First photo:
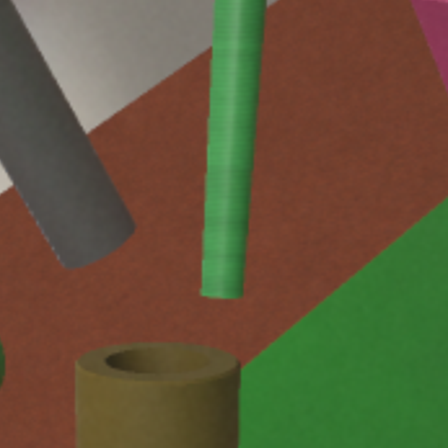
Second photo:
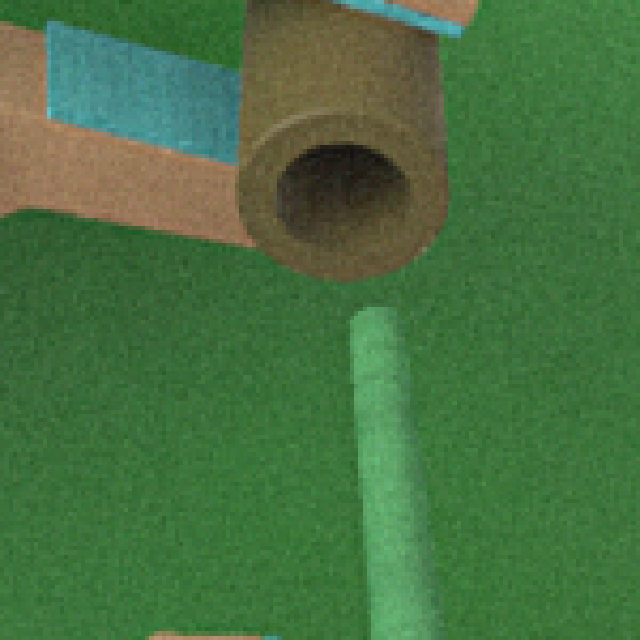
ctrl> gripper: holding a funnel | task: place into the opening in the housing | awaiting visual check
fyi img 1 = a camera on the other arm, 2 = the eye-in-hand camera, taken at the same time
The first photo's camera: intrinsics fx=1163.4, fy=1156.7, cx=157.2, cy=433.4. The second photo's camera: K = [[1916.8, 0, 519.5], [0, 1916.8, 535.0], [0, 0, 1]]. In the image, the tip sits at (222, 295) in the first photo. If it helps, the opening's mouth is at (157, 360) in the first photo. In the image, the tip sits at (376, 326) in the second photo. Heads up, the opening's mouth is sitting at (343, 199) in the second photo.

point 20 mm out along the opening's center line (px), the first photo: (157, 194)
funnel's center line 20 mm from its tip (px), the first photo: (232, 132)
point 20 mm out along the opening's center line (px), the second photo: (344, 338)
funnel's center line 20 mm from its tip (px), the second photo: (393, 484)
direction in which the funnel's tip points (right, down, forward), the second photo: [-0.12, -0.77, 0.62]
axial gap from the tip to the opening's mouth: 6.8 mm
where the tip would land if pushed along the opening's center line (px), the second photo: (375, 281)
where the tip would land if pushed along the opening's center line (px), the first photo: (221, 348)

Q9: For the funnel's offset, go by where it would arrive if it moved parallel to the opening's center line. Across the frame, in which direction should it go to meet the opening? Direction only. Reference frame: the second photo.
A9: left

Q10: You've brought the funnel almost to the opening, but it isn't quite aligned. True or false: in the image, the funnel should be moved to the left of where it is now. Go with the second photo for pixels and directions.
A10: True

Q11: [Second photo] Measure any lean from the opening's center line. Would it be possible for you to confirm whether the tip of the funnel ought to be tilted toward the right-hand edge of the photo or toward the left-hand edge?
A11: It ought to be tilted toward the right-hand edge.

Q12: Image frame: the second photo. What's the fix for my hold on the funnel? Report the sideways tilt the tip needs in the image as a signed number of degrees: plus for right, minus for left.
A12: 3°

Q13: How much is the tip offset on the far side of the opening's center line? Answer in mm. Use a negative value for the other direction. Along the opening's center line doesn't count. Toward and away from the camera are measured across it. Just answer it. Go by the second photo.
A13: +9.9

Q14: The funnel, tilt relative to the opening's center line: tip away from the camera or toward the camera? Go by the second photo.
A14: toward

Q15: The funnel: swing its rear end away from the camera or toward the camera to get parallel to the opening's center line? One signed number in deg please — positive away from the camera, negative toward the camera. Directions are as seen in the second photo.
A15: -4

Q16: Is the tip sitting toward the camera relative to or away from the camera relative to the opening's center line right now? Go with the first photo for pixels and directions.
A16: away

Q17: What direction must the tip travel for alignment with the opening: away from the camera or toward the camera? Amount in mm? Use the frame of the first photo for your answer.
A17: 6.7 mm toward

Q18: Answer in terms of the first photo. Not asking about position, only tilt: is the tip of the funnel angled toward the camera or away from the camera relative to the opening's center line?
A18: toward
